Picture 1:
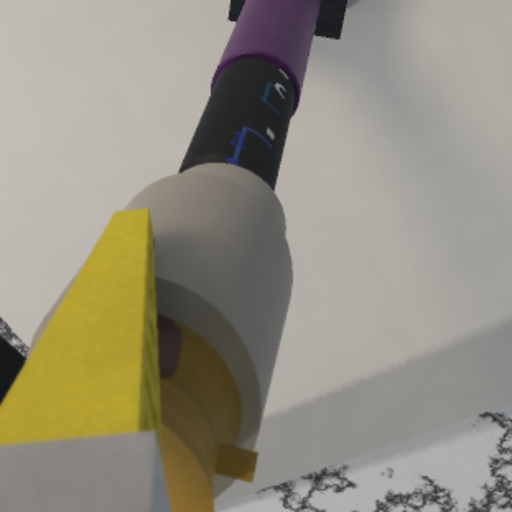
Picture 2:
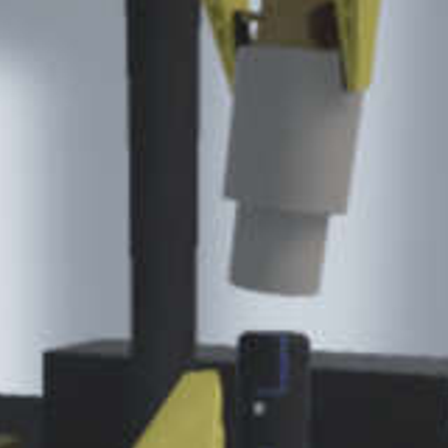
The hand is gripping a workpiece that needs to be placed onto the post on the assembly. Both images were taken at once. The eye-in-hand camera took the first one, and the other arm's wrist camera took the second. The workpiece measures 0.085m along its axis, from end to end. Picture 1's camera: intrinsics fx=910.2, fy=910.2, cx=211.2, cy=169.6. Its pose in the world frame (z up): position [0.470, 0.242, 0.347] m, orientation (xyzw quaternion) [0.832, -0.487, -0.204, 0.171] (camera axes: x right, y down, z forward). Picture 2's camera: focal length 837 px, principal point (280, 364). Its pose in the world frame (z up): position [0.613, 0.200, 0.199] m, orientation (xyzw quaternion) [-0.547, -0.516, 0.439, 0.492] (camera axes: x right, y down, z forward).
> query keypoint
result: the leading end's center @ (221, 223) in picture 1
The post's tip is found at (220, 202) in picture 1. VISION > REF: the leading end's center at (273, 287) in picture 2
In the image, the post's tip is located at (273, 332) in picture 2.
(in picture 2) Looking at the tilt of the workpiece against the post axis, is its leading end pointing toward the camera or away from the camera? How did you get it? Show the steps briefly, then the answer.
If it were straight, the workpiece would be seen about 88° from end-on
It's seen about 81° from end-on
Its rear end leans 88 - 81 = 7° toward the camera, so its leading end points away from the camera
Answer: away
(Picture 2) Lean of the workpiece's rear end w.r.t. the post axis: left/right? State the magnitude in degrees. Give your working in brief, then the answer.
Leading end at (273, 287)
50 mm back along its center line: (295, 111)
If it were straight, that would be at (278, 111)
The difference has a component of 17.2 px right
At about 3.54 px/mm, that's 17.2 / 3.54 = 4.9 mm
Its rear end leans asin(4.9 / 50) = 6° that way, so its leading end points left
Answer: right, 6°
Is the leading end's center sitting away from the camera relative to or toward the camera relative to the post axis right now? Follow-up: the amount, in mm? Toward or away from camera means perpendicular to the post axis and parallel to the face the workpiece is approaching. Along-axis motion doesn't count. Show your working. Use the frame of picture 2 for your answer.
Picture 2: leading end at (273, 287), post at (273, 332)
Picture 1: leading end at (221, 223), post at (220, 202)
Let g be the gap along the axis, d the offset away from picture 2's camera, and s the offset to the right in picture 2
s ≈ -0.5 mm
In picture 2 it looks 13.2 mm out along the axis: 1.0 g + 0.09 d = 13.2
In picture 1 it looks 4.3 mm out along the axis: 0.54 g + 0.81 d - 0.23 s = 4.3
Solving: g = 13.5 mm, d = -3.9 mm
Answer: toward, 3.9 mm
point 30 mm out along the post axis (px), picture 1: (194, 281)
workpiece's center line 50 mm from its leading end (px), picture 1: (163, 349)
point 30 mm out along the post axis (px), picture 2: (276, 231)
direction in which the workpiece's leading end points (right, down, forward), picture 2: [-0.13, 0.96, 0.25]
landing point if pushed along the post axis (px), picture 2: (272, 333)
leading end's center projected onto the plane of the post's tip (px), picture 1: (231, 190)
